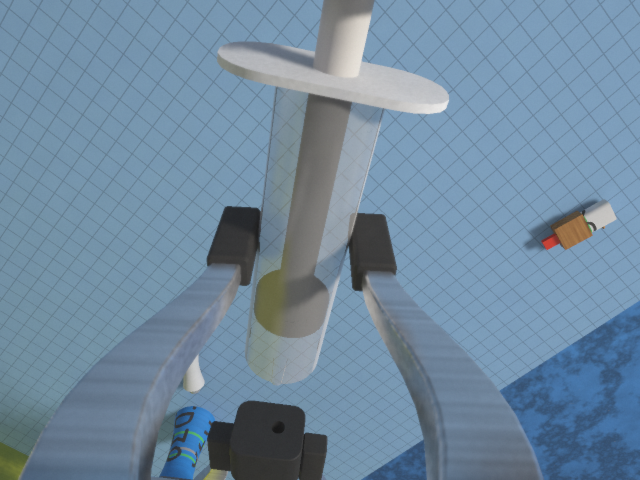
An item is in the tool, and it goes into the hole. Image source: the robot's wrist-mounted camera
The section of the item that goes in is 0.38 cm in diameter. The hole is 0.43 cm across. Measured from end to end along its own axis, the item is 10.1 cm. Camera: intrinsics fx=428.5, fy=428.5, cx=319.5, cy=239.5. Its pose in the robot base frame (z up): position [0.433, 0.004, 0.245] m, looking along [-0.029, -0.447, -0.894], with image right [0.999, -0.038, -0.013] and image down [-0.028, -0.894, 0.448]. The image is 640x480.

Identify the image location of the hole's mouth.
(278, 427)

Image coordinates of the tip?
(276, 381)

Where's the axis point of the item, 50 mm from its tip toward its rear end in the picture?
(303, 239)

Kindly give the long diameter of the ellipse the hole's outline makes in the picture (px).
14 px

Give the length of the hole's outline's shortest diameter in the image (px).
13 px

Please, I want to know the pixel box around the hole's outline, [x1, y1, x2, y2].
[271, 421, 285, 433]

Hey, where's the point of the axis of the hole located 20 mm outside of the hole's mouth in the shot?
(280, 389)

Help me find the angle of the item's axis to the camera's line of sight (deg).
36°

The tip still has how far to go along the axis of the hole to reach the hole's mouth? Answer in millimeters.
25.7 mm

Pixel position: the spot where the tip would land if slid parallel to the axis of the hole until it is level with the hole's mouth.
(273, 430)

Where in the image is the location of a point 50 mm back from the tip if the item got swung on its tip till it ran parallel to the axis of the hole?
(284, 238)

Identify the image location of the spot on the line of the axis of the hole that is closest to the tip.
(281, 377)

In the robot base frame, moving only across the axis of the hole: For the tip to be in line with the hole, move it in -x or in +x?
+x

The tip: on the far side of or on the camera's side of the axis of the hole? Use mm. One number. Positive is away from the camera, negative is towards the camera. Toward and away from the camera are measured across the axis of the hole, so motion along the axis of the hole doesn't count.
-1.3

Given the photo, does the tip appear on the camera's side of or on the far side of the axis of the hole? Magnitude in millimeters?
camera's side, 1.3 mm

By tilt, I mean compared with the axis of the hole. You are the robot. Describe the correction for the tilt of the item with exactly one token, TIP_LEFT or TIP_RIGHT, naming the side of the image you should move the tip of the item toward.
TIP_RIGHT

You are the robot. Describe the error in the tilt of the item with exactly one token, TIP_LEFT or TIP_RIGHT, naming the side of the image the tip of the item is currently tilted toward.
TIP_LEFT

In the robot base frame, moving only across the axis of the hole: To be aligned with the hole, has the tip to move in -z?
yes

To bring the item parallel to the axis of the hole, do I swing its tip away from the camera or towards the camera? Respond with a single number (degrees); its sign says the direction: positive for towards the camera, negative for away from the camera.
0

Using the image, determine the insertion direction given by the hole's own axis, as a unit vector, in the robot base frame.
[-0.13, -0.98, -0.15]

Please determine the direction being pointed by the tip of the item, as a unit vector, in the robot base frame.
[-0.21, -0.97, -0.15]

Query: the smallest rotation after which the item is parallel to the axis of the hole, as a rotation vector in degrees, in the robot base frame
[0, -1, 5]
